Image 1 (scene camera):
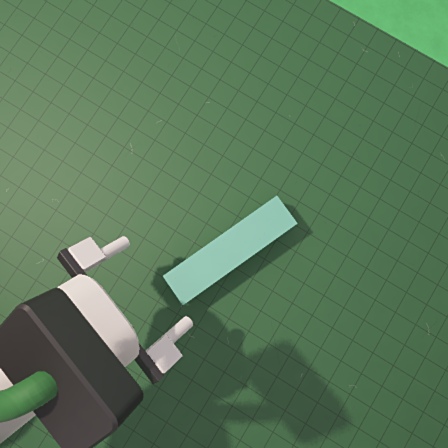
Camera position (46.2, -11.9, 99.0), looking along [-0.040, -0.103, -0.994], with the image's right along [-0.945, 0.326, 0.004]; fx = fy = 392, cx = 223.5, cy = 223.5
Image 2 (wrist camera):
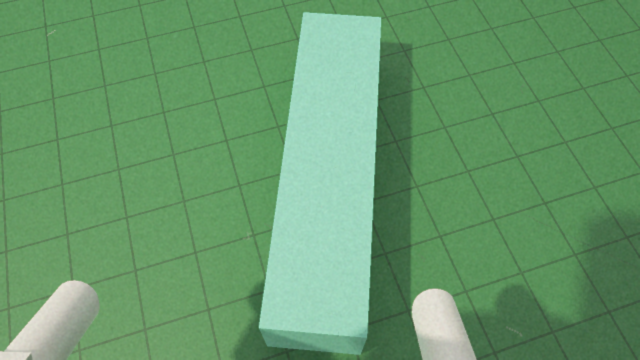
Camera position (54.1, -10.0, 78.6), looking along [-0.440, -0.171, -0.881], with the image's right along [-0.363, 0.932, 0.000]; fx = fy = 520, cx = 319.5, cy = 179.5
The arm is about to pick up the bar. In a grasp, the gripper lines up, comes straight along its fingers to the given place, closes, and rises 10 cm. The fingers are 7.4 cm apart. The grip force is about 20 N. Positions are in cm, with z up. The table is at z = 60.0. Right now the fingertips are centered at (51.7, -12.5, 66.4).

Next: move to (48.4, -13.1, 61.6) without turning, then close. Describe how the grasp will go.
It's held firmly, and lifts cleanly.

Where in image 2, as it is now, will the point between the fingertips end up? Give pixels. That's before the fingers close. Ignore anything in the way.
(293, 246)

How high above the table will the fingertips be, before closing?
1.6 cm

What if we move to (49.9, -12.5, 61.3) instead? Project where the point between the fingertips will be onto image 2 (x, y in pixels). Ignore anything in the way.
(293, 295)
